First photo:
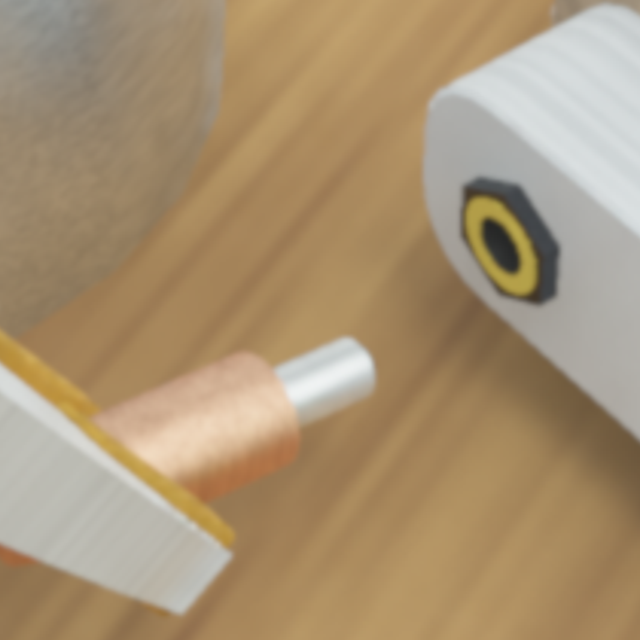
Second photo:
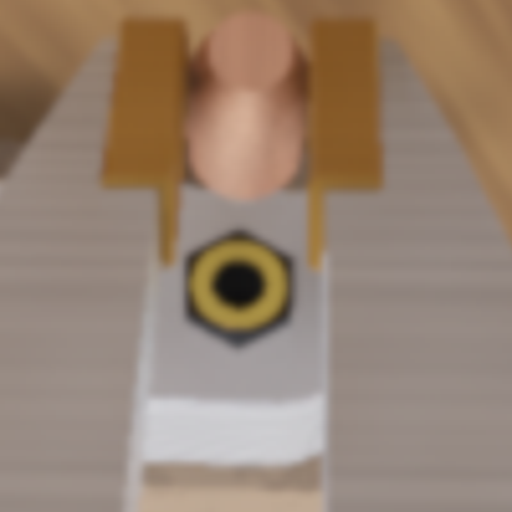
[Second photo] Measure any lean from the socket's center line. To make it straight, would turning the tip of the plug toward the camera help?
Yes
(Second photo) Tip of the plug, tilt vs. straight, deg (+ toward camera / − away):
-9°
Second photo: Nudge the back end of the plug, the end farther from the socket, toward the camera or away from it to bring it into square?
Away from it
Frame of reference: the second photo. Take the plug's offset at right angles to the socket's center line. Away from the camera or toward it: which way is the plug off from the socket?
away
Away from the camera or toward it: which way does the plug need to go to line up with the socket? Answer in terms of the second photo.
toward
